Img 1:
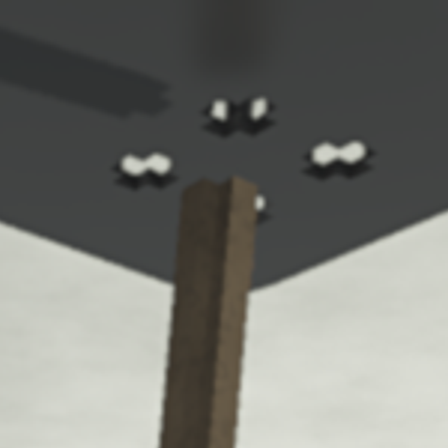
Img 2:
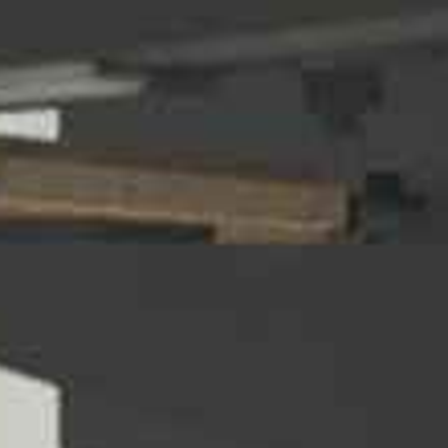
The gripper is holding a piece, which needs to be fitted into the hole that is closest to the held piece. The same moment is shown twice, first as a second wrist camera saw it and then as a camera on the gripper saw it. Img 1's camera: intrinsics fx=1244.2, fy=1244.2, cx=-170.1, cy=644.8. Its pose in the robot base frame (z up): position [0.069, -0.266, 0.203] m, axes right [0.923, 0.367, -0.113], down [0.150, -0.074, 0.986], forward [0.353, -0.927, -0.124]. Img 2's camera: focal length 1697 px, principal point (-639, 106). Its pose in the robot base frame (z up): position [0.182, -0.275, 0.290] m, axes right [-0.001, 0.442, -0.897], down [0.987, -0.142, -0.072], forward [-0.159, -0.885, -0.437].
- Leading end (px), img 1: (219, 195)
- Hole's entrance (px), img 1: (238, 117)
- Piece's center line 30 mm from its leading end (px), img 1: (199, 416)
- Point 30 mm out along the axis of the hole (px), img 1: (221, 339)
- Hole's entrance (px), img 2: (383, 212)
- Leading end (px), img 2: (305, 209)
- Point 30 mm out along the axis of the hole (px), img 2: (194, 199)
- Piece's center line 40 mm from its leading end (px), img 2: (34, 186)
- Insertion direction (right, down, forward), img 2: [0.90, 0.07, 0.44]
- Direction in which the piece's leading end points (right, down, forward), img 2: [0.90, 0.08, 0.43]
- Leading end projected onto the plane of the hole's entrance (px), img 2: (362, 213)
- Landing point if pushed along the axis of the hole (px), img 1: (225, 125)
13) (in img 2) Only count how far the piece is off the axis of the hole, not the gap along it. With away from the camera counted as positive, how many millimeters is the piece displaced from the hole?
2 mm
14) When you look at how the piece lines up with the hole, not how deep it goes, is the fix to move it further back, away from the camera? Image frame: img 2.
No
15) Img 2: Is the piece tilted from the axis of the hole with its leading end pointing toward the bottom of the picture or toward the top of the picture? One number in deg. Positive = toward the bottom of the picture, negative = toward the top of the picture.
1
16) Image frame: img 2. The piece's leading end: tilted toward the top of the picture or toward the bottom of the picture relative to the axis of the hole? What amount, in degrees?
Down, 1 degree
